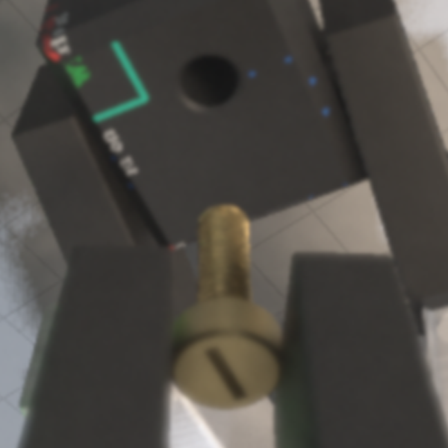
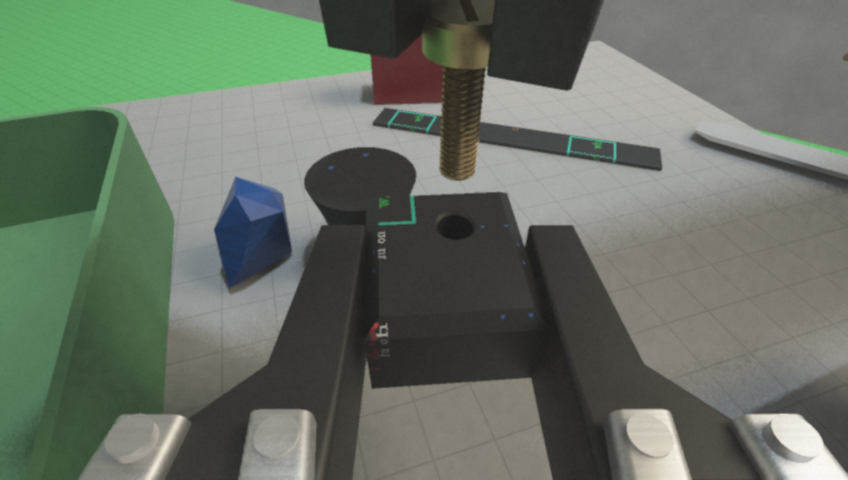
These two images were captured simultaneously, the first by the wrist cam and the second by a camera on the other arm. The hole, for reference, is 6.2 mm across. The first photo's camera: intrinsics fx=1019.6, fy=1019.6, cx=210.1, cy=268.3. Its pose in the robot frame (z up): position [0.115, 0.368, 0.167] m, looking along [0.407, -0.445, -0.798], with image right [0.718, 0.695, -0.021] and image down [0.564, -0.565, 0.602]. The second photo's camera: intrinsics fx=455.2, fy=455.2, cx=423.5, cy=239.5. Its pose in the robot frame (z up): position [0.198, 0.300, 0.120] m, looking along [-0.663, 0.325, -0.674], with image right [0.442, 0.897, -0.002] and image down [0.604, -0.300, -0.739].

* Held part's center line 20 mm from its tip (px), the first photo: (226,371)
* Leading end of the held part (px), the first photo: (223,224)
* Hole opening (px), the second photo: (455,225)
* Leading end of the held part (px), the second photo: (457,170)
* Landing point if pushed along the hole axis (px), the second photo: (451,252)
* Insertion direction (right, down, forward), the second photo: [-0.01, 0.70, 0.71]

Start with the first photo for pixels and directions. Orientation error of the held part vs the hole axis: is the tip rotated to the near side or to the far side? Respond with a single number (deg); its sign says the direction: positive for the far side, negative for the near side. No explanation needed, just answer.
0

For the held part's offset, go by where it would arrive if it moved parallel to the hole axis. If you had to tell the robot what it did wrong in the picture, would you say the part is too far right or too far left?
I'd say it's too far right.

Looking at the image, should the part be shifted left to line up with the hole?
Yes
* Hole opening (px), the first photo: (209,84)

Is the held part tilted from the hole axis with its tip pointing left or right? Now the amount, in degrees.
0°
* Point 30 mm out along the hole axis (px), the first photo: (210,263)

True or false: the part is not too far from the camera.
False

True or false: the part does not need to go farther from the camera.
True
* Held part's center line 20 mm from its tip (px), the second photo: (468,13)
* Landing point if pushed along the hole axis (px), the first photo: (221,135)
